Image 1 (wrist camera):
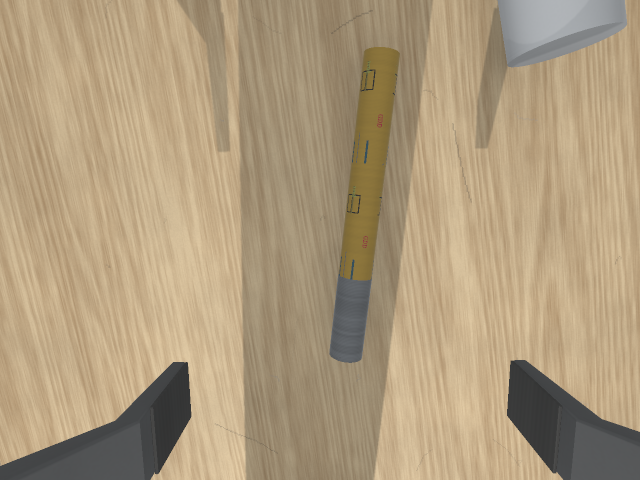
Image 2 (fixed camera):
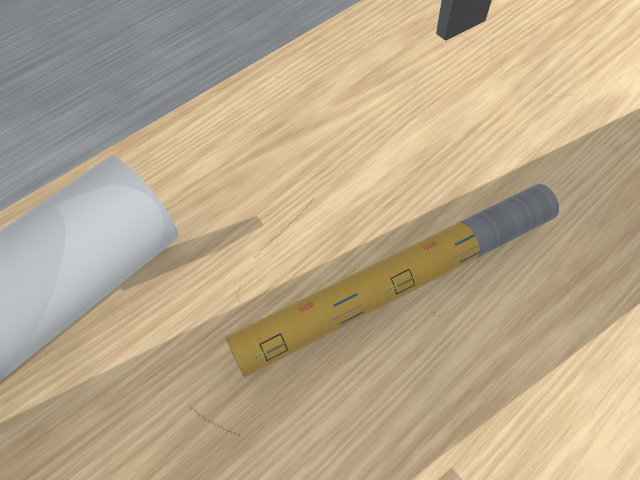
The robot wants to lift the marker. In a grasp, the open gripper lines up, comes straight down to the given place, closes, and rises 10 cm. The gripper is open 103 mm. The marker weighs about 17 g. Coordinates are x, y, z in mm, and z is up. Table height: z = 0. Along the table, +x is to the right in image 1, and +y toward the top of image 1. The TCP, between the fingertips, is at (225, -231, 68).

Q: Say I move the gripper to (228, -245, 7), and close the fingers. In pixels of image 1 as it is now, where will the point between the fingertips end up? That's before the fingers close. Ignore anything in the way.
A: (346, 348)

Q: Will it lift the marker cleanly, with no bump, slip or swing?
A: Yes
